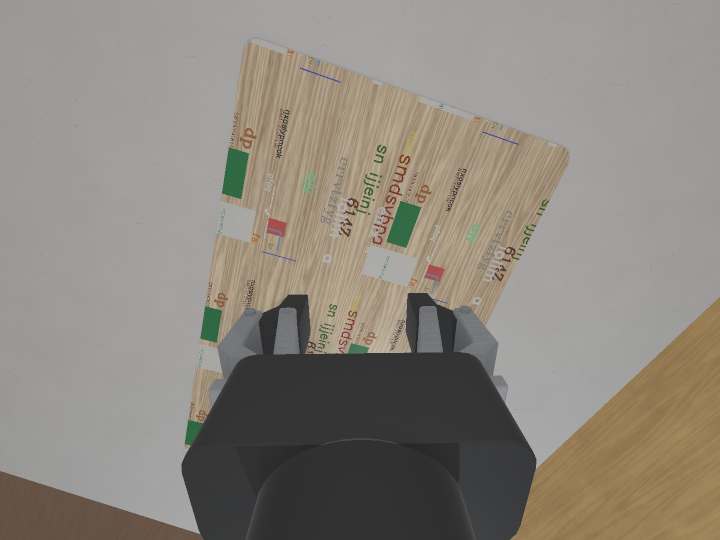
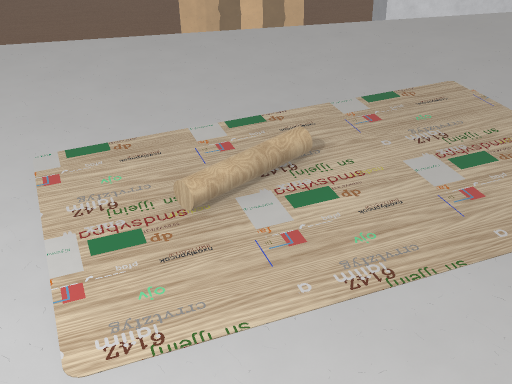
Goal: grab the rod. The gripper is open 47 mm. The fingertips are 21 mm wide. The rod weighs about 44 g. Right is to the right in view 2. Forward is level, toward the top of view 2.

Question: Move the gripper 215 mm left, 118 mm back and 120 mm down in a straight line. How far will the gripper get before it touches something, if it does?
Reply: All the way
